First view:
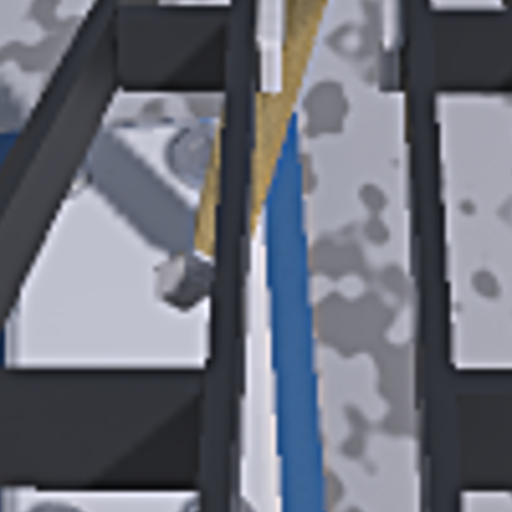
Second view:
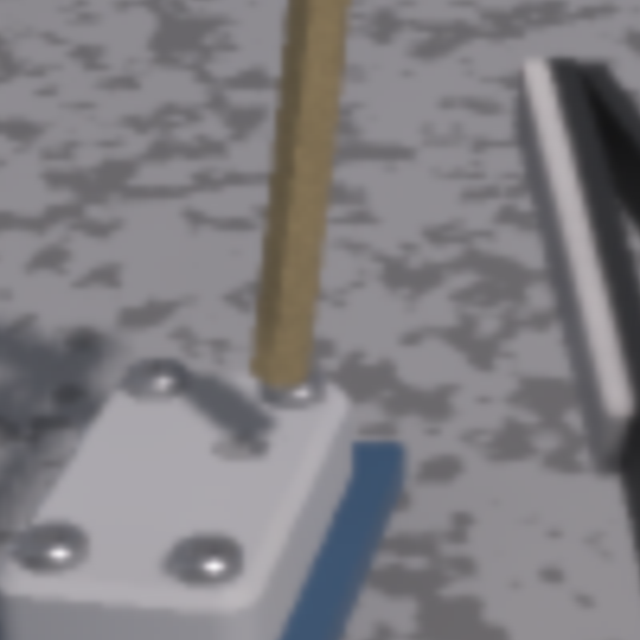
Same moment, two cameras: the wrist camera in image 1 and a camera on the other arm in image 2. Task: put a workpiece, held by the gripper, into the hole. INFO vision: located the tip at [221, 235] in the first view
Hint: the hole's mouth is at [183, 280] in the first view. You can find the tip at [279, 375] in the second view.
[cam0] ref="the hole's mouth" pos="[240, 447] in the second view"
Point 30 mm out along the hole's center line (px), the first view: [165, 145]
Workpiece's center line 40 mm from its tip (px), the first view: [274, 47]
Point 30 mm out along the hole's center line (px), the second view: [227, 172]
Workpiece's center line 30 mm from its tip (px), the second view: [308, 102]
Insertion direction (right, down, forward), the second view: [0.07, 0.95, 0.30]
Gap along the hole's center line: 8 mm
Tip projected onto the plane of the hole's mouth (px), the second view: [282, 445]
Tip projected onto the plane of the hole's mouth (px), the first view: [224, 268]
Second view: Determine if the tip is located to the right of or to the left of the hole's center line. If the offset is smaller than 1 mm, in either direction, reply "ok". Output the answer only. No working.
Right
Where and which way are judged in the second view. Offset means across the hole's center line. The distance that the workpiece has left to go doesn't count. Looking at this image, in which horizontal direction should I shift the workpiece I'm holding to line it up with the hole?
To the left.
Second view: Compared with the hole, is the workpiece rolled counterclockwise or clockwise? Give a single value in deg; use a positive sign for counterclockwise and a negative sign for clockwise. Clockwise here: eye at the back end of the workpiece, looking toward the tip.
-4
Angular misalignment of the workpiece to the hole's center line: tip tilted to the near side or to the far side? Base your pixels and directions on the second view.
Far side
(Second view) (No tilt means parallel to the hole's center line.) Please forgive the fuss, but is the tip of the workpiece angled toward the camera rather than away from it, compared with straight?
No
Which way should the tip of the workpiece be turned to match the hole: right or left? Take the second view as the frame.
Right
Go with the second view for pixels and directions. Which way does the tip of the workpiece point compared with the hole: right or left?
Left
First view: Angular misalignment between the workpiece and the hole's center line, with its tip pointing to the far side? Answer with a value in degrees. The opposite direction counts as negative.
3
